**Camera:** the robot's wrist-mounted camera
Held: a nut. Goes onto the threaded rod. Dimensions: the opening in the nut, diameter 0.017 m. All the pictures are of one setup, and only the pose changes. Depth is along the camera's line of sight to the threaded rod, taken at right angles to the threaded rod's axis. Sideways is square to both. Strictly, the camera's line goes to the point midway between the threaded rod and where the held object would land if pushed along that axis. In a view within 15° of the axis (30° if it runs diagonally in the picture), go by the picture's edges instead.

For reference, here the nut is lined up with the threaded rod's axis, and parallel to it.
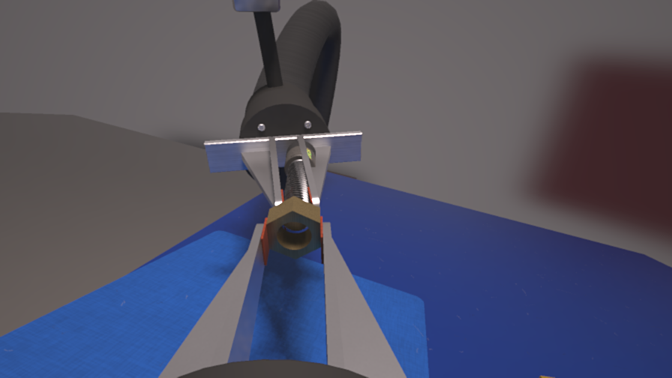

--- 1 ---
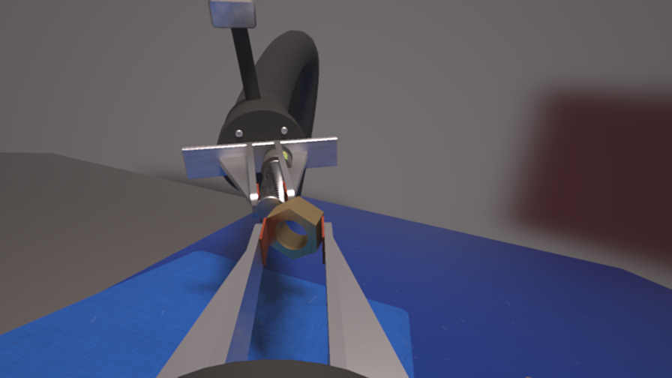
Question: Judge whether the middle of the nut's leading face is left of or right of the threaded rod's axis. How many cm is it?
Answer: Right, 1.59 cm

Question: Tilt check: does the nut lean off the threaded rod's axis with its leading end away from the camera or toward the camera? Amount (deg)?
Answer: Toward, 4 degrees
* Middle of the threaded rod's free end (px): (270, 210)

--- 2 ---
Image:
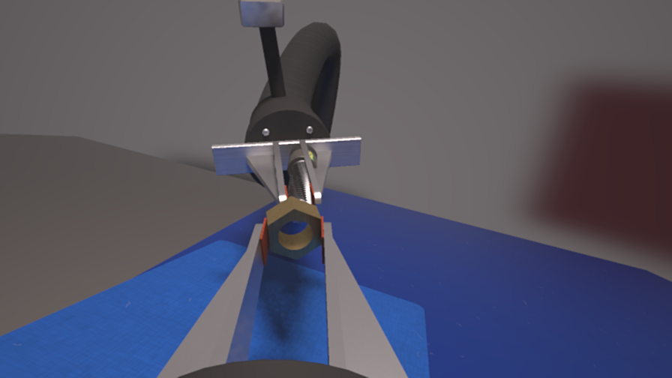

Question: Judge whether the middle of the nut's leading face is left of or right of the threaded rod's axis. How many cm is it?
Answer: Left, 0.28 cm

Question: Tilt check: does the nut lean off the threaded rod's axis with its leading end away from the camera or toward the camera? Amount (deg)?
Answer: Away, 2 degrees
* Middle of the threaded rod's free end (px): (298, 211)

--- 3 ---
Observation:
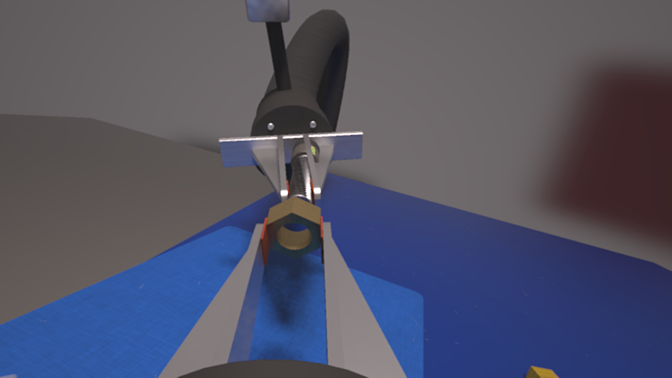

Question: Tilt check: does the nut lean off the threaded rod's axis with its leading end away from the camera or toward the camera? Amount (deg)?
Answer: Toward, 4 degrees
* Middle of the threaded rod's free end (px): (298, 206)

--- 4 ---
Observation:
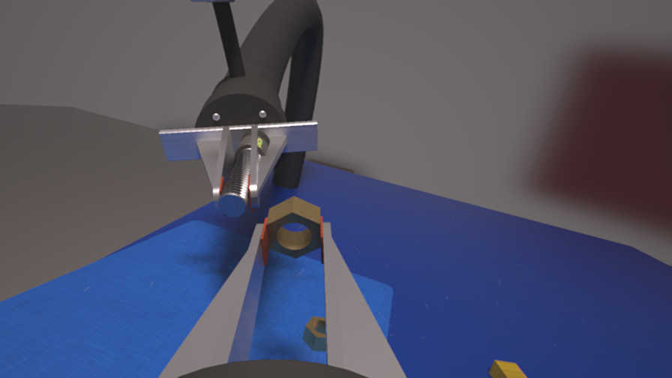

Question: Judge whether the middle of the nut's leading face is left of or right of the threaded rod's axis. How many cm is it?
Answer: Right, 3.39 cm

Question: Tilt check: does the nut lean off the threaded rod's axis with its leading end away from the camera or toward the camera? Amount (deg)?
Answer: Toward, 2 degrees
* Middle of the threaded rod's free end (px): (232, 205)

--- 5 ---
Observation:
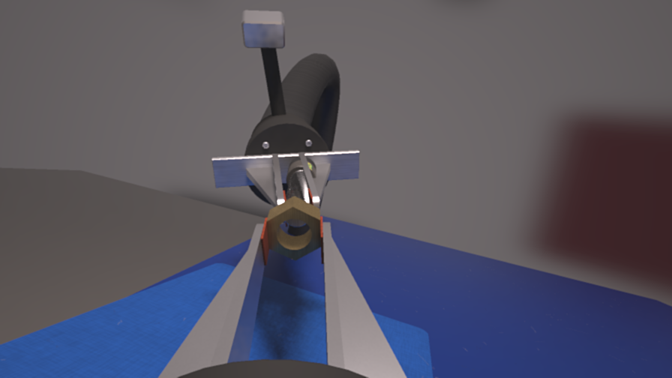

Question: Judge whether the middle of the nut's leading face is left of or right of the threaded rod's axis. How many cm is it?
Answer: 0.00 cm

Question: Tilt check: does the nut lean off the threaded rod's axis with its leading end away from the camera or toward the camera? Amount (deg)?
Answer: Toward, 1 degree
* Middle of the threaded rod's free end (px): (296, 214)

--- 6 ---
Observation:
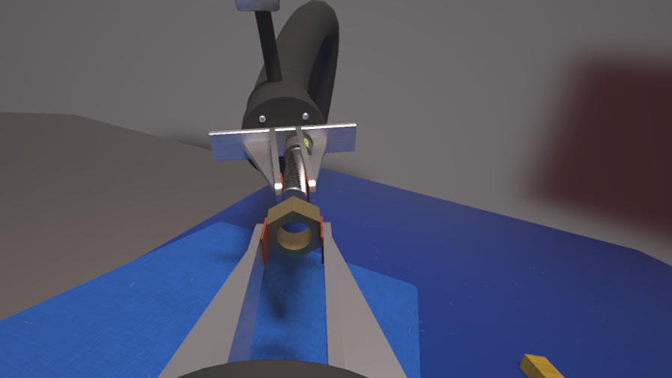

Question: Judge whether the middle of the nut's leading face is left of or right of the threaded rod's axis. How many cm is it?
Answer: Right, 0.17 cm

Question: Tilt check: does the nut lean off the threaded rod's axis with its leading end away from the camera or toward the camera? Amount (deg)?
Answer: Away, 1 degree
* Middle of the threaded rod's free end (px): (293, 199)

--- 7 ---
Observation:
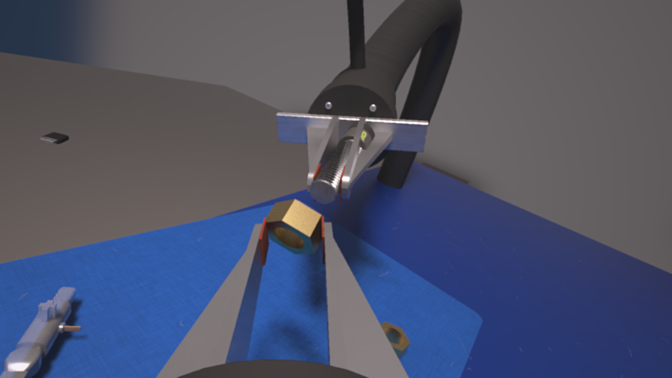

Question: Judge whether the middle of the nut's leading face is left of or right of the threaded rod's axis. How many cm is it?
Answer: Left, 0.19 cm

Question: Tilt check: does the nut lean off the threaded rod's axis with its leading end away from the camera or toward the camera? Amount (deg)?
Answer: Toward, 17 degrees
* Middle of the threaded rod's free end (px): (322, 192)
